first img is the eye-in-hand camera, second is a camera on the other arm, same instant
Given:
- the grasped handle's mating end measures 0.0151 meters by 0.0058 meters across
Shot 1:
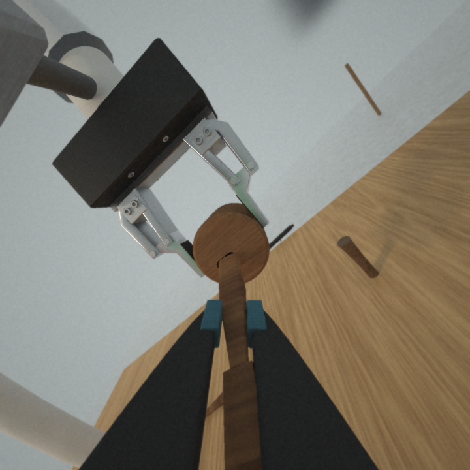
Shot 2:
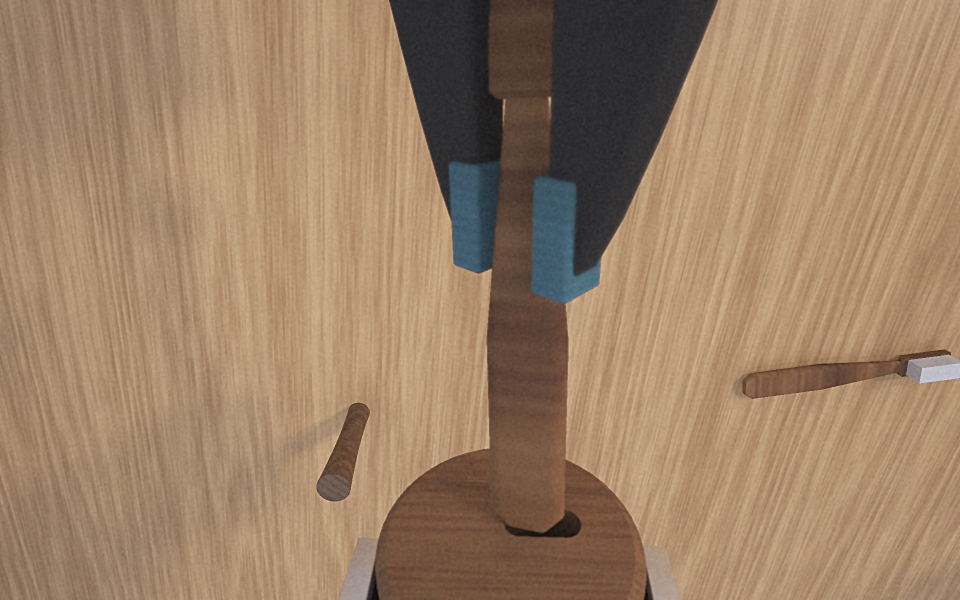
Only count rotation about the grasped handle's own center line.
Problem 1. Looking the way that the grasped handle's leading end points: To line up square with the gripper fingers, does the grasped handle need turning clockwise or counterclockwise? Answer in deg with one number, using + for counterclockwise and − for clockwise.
-26
